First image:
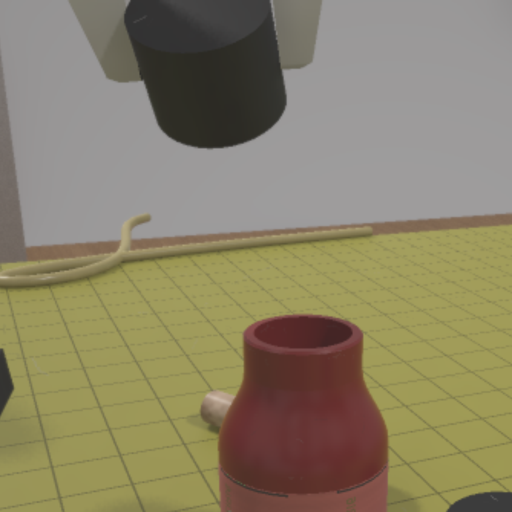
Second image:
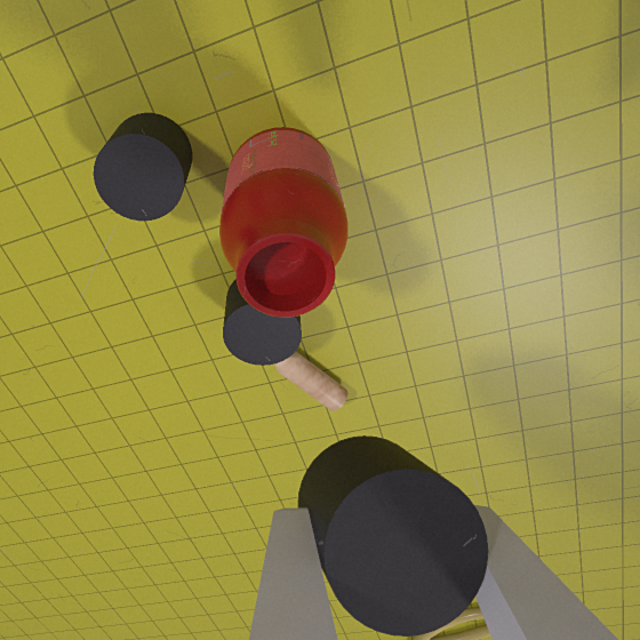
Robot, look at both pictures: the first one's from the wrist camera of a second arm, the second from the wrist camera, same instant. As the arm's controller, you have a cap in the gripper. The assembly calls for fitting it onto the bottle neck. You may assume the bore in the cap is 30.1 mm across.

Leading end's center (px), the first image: (221, 105)
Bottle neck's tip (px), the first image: (303, 331)
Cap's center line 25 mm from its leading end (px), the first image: (198, 13)
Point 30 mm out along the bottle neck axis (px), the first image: (302, 204)
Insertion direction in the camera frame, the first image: [-0.03, 0.93, 0.36]
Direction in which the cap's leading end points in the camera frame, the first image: [0.04, 0.57, 0.82]
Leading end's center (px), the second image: (364, 502)
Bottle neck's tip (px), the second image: (285, 278)
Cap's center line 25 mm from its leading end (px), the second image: (404, 549)
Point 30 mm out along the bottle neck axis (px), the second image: (288, 343)
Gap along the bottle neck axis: 48.0 mm
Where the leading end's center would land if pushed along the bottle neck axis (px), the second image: (341, 371)
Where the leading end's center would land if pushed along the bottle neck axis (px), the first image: (228, 291)
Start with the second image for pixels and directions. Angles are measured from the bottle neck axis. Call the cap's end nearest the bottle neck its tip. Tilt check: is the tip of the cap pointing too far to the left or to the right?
left
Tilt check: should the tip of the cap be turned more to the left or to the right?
right
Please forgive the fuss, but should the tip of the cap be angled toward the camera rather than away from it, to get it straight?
Yes
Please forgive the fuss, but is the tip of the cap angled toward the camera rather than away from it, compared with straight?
No
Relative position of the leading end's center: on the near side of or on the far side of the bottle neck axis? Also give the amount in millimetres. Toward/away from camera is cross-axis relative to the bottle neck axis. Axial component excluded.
Far side, 36.5 mm
